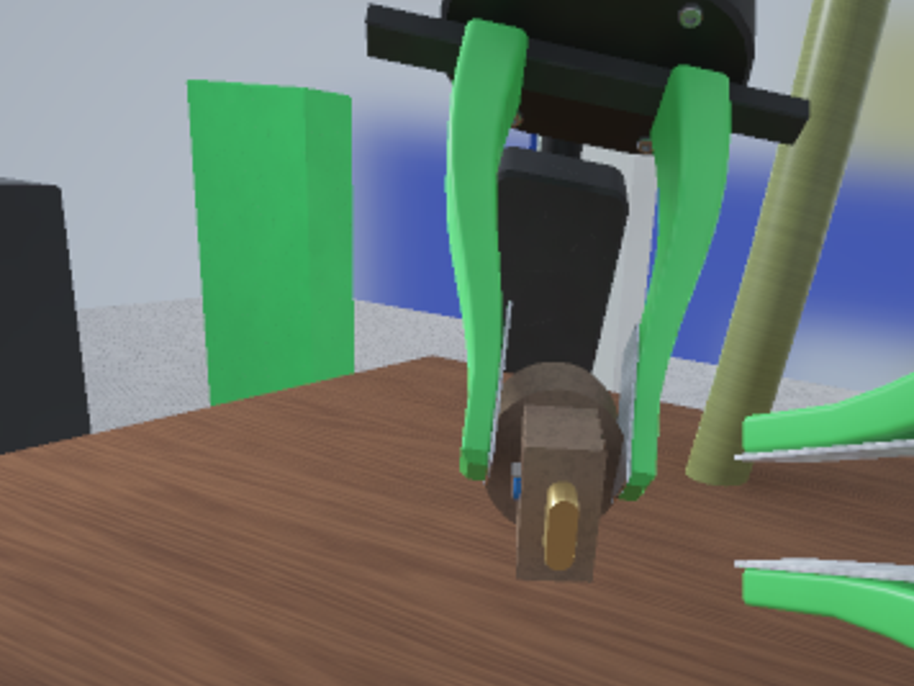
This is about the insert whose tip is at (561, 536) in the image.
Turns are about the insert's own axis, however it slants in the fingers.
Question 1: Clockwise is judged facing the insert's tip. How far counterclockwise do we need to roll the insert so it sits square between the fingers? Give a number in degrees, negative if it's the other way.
-5
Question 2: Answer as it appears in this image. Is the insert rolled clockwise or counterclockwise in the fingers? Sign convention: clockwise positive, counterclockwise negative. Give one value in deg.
-5
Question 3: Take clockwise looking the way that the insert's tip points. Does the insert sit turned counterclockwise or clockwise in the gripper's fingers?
Clockwise
